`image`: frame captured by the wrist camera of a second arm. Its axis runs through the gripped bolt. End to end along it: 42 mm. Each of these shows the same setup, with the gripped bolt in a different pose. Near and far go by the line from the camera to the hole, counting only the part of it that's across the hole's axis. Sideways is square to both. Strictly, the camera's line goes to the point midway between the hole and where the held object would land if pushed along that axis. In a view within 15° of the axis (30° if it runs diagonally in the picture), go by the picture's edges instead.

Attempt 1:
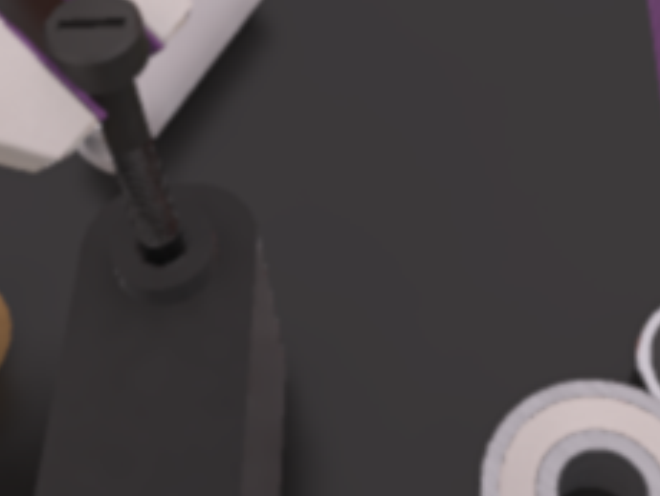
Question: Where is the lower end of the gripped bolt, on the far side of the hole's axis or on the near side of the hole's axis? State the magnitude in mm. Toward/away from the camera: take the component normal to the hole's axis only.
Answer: 0 mm

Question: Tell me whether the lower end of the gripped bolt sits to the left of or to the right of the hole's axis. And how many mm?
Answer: 0 mm
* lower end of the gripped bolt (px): (157, 229)
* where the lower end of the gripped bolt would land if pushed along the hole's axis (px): (162, 243)

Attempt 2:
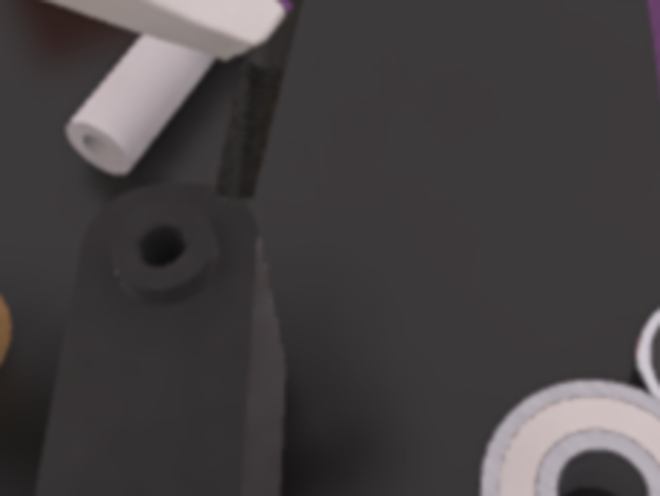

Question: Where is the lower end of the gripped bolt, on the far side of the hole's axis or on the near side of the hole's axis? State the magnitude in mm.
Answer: 1 mm to the far side

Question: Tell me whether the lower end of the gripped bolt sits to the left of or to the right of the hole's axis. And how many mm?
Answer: 11 mm right
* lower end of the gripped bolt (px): (233, 191)
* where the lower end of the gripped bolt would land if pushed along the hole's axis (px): (238, 213)

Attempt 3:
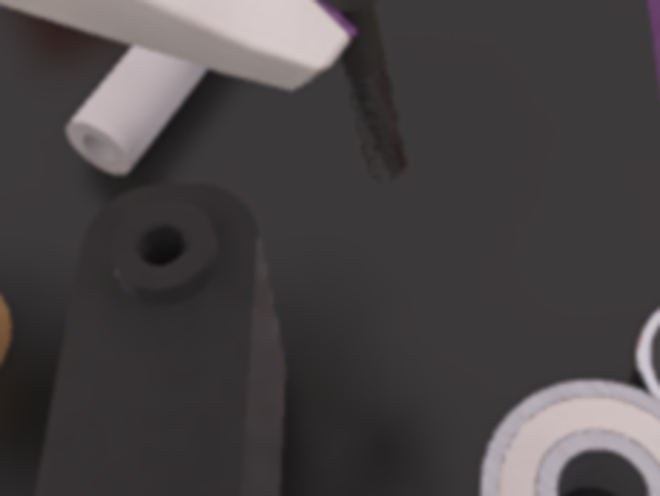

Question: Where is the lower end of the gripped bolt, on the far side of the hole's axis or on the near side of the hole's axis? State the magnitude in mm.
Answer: 5 mm to the far side

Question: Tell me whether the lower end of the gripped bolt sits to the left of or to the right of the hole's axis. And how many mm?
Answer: 34 mm right
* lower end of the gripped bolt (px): (387, 167)
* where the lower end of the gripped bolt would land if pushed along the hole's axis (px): (387, 172)

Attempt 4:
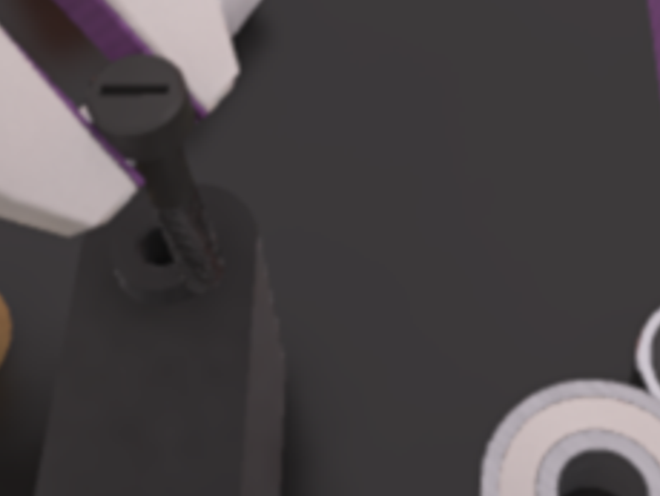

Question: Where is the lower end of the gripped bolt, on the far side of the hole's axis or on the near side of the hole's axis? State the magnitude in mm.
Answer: 7 mm to the near side

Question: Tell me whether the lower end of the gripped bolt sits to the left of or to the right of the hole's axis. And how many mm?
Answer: 4 mm right
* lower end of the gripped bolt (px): (203, 273)
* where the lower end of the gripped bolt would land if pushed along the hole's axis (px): (203, 274)

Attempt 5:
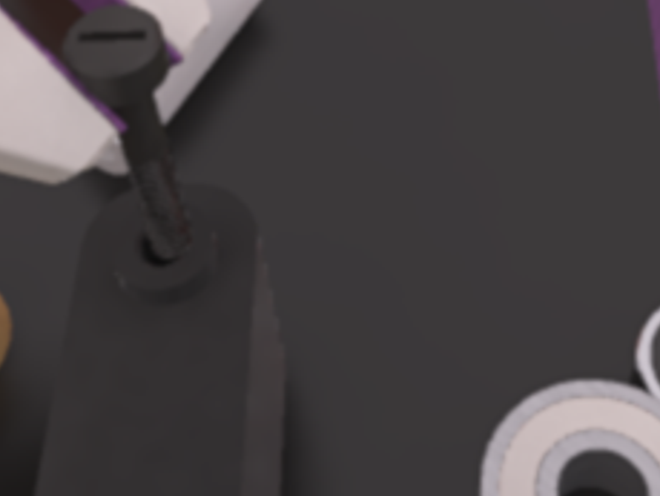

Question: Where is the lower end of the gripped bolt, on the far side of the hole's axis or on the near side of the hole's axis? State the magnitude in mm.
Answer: 1 mm to the near side

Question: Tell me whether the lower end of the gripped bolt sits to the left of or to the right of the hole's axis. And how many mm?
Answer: 1 mm right
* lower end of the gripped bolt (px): (172, 241)
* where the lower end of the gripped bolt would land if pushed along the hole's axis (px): (175, 248)

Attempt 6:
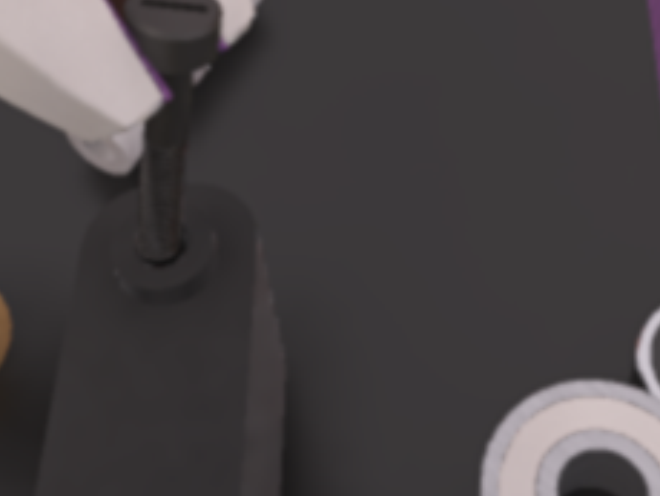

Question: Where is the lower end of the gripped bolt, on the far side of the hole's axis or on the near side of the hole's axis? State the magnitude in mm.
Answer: 2 mm to the near side

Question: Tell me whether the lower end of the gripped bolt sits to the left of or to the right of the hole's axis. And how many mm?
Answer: 1 mm left
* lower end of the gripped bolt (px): (157, 244)
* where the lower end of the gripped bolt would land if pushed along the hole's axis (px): (161, 255)

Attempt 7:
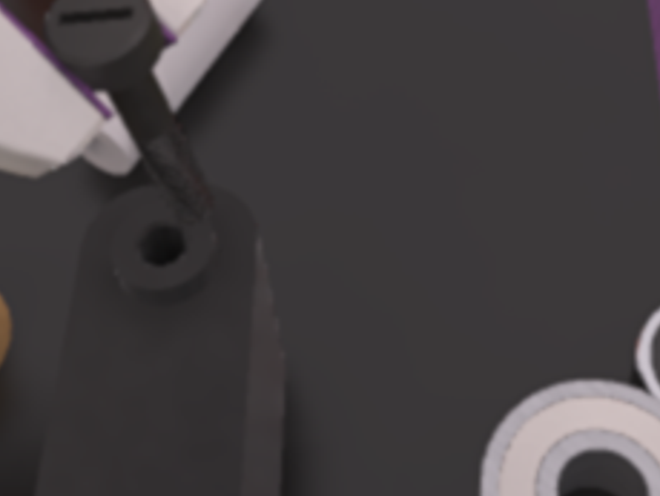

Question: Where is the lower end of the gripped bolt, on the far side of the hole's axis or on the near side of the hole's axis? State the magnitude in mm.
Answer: 6 mm to the near side

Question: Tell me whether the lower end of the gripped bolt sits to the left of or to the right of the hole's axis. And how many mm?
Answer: 5 mm right
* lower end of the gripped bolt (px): (193, 205)
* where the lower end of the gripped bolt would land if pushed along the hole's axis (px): (209, 262)
